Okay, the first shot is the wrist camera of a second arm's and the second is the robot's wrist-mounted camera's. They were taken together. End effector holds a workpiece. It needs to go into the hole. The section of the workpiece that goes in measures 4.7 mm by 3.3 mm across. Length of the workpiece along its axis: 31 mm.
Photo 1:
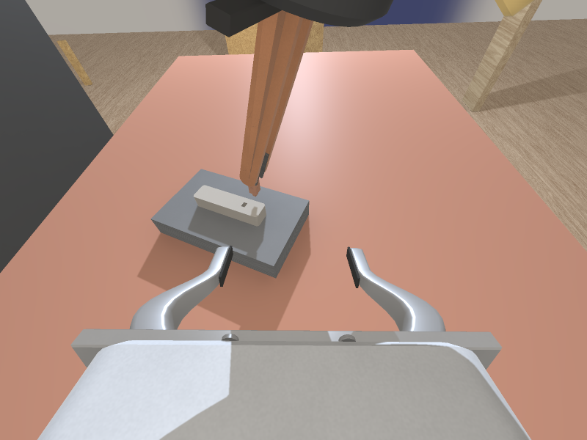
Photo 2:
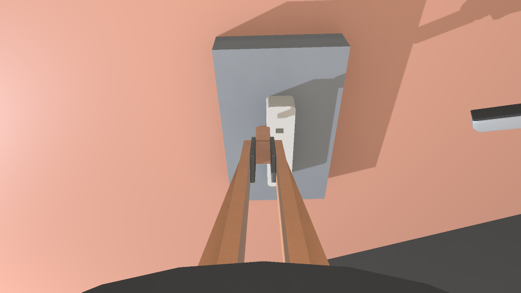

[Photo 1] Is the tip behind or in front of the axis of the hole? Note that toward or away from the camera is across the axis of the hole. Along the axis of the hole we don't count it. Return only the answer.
Behind
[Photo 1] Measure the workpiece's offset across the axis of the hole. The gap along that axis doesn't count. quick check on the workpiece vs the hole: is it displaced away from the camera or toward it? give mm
away from the camera, 4.2 mm
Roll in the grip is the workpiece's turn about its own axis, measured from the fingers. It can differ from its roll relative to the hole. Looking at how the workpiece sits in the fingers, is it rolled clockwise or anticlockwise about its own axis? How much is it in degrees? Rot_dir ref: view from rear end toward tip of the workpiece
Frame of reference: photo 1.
Unclear from this view: somewhere between 13 degrees clockwise and 25 degrees anticlockwise. A closer look or another angle would help.
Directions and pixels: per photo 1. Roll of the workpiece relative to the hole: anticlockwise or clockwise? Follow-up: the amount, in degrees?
Can't tell exactly from this view: probably between 15 degrees clockwise and 22 degrees anticlockwise. I'd look again from closer, or from another side.
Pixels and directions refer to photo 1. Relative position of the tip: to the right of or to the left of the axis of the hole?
Right
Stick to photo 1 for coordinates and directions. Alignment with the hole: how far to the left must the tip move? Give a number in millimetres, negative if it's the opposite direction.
12.1
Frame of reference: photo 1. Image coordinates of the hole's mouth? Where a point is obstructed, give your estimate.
(244, 204)
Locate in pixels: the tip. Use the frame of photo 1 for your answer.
(255, 194)
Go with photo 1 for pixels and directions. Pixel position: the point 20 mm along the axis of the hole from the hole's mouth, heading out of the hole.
(240, 188)
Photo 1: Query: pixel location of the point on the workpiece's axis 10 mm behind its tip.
(254, 186)
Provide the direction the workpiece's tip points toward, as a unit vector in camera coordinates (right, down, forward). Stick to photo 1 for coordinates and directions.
[0.00, 0.63, 0.78]
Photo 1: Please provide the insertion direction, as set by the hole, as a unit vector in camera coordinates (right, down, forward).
[0.03, 0.63, 0.78]
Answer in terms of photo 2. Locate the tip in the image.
(262, 127)
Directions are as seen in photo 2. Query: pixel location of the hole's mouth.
(279, 130)
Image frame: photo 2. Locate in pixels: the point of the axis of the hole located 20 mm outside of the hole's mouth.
(281, 150)
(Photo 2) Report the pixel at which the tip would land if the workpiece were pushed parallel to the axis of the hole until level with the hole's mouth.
(262, 122)
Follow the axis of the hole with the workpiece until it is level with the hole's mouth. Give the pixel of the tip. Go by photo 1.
(256, 198)
